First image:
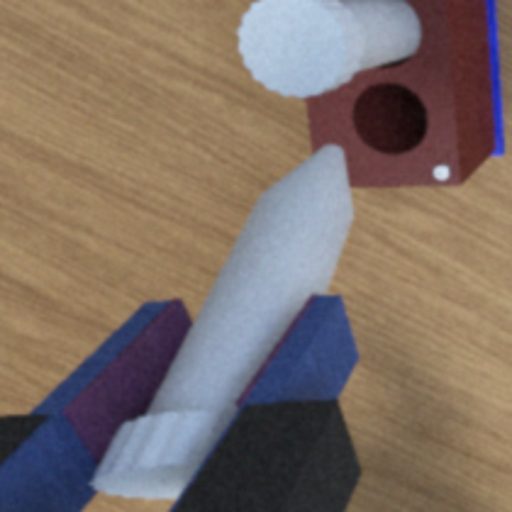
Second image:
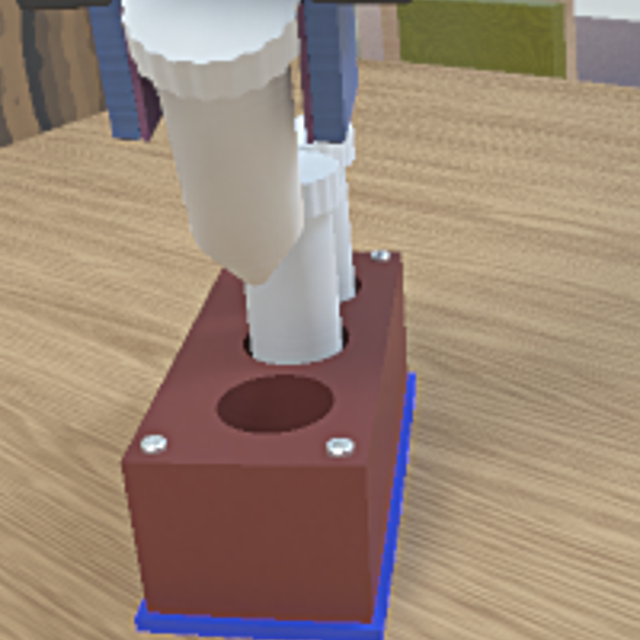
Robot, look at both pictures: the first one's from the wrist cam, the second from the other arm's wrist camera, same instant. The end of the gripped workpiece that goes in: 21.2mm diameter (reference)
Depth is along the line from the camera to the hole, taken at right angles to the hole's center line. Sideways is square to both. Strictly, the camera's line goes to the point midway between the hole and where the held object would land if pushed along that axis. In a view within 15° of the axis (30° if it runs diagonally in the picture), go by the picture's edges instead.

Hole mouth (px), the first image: [390, 118]
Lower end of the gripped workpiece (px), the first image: [332, 150]
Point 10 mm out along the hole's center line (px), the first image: [374, 127]
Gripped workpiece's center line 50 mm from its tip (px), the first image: [251, 337]
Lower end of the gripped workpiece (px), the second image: [256, 274]
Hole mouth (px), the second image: [275, 403]
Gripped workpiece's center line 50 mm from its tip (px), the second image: [229, 109]
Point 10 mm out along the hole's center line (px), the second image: [271, 360]
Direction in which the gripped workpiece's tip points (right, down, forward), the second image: [0.16, 0.54, 0.83]
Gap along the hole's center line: 30.0 mm
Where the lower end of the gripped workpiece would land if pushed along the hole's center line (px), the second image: [269, 405]
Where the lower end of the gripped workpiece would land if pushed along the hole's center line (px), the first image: [388, 122]
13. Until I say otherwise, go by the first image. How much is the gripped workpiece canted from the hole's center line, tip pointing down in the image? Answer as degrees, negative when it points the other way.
-32.9
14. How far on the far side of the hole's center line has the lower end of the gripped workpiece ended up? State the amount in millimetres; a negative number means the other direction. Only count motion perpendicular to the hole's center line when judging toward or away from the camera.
+1.4
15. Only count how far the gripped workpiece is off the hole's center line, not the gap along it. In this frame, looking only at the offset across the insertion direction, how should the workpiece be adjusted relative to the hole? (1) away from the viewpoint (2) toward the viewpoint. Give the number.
2
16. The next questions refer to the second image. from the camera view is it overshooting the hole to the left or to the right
to the left
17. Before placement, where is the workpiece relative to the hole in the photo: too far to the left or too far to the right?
It's too far to the left.
